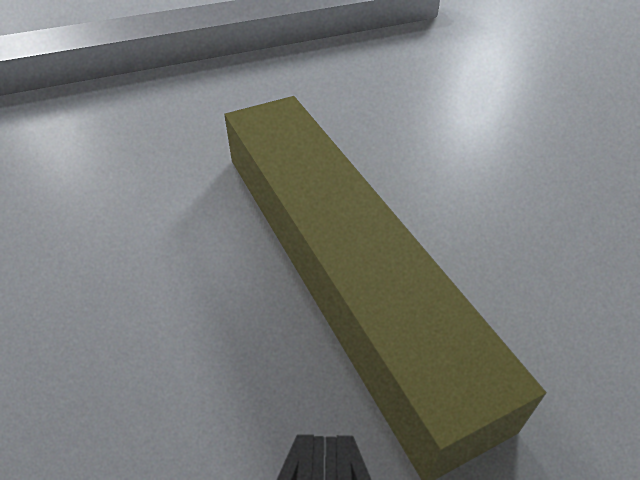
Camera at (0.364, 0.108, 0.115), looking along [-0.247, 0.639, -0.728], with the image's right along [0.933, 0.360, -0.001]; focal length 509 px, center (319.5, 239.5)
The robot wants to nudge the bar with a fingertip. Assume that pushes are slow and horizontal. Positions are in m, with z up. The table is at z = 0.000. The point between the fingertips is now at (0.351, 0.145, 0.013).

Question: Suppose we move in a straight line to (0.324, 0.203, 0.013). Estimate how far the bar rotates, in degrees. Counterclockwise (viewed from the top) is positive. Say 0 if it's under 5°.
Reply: 0

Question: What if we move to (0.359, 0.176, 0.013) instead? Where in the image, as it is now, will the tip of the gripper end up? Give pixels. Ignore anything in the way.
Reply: (403, 335)

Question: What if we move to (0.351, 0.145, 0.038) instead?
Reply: (325, 387)

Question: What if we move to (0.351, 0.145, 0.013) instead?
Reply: (324, 448)

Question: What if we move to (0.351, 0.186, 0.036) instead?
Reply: (391, 231)

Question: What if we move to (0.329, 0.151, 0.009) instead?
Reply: (238, 395)
